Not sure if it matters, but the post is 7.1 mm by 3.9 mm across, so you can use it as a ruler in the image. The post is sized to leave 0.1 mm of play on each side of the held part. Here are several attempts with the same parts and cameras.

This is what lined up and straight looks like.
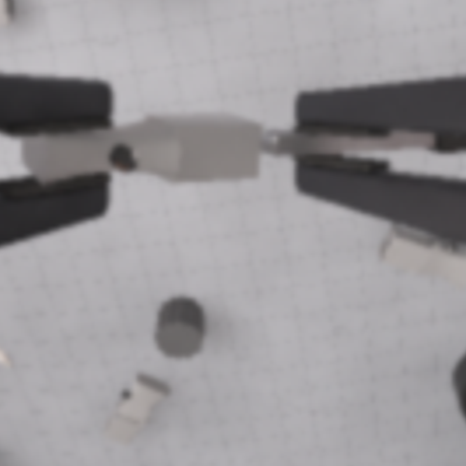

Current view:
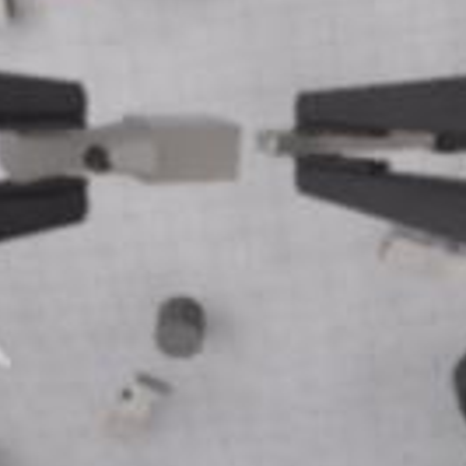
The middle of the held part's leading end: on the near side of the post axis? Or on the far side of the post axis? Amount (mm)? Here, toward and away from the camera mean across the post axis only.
Near side, 0.1 mm
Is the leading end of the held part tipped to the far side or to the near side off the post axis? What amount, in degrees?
0°
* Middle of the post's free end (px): (261, 143)
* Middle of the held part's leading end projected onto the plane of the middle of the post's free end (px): (262, 143)

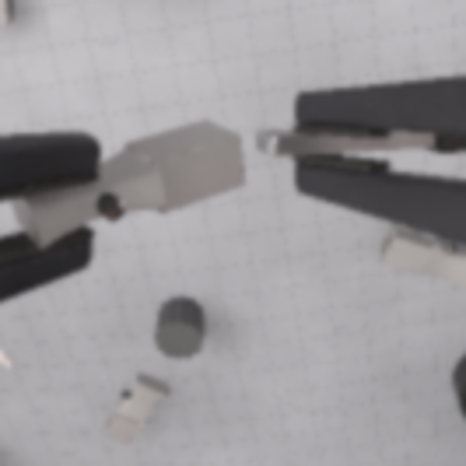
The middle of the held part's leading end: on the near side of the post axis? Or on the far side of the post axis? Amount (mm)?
Far side, 2.3 mm
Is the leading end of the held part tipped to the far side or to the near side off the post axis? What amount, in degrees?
Near side, 2°
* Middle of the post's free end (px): (261, 143)
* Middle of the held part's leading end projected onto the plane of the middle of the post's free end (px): (256, 150)

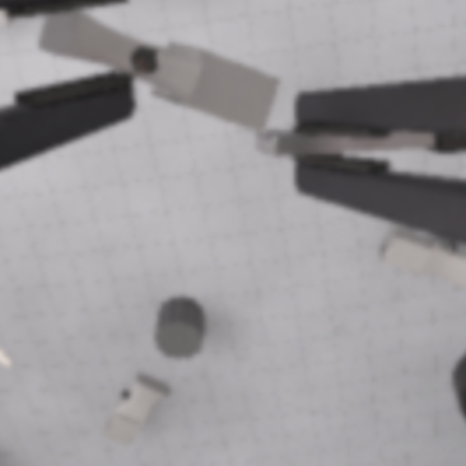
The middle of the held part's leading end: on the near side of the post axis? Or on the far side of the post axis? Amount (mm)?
Near side, 2.1 mm
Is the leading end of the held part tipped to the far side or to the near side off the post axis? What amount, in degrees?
Far side, 4°
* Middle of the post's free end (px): (261, 143)
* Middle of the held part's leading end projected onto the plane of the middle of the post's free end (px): (266, 100)

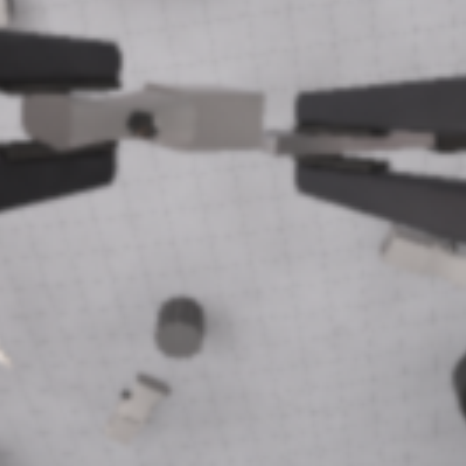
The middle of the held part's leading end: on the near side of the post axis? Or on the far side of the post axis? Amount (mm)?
Near side, 1.3 mm
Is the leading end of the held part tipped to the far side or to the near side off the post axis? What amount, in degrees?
Far side, 12°
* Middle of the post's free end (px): (261, 143)
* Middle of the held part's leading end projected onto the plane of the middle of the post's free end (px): (264, 115)

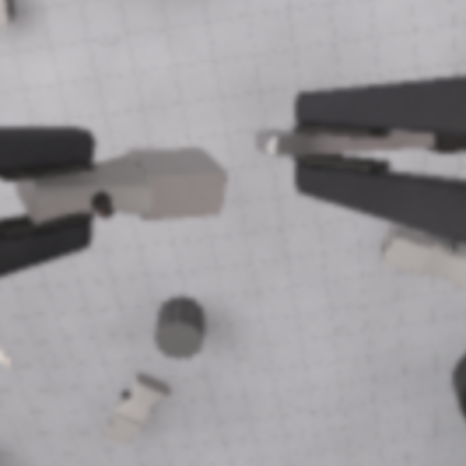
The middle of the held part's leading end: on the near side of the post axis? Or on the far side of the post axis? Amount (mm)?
Far side, 21.6 mm
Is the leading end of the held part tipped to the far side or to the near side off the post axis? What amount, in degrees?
0°
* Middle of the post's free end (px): (261, 143)
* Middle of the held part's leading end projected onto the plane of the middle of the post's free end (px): (213, 180)

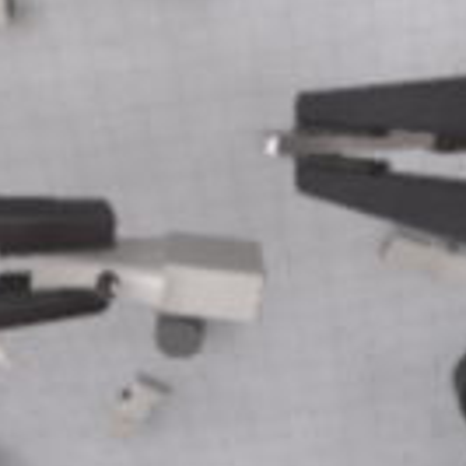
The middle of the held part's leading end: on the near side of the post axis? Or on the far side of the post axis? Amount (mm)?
Near side, 1.7 mm
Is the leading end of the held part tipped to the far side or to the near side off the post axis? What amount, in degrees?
Near side, 23°
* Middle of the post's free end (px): (261, 143)
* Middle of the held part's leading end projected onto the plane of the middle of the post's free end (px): (279, 278)

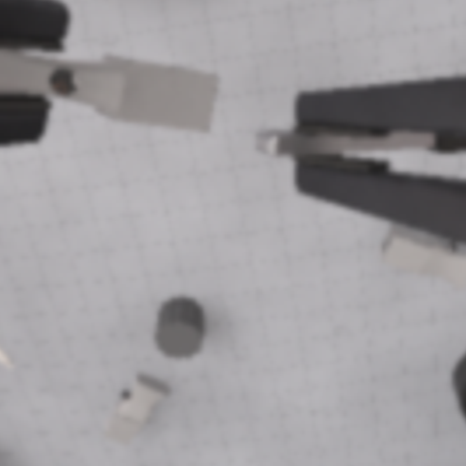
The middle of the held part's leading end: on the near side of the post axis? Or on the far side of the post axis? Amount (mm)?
Near side, 2.2 mm
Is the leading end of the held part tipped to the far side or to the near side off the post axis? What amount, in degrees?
Near side, 3°
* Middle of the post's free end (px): (261, 143)
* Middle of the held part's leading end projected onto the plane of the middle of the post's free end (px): (266, 99)
